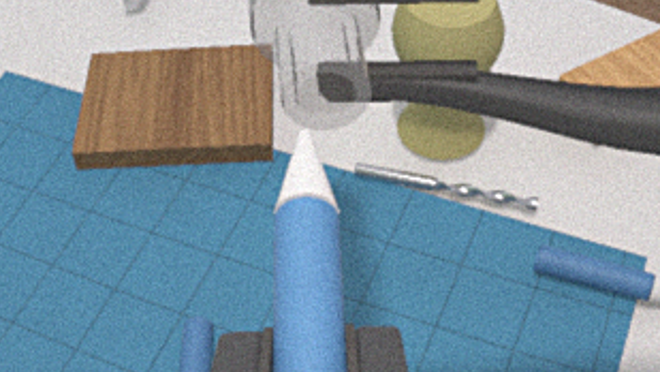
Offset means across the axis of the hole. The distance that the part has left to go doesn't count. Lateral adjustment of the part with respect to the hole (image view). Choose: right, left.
Right
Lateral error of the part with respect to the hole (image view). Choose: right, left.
Left
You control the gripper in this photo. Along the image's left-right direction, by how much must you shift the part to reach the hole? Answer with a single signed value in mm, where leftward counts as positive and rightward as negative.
-4.7 mm
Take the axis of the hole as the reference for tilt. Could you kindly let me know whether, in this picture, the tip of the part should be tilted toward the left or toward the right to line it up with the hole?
The tip should be tilted toward the left.
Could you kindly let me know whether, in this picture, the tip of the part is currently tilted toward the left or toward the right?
The tip is tilted toward the right.
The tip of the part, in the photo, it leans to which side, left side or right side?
right
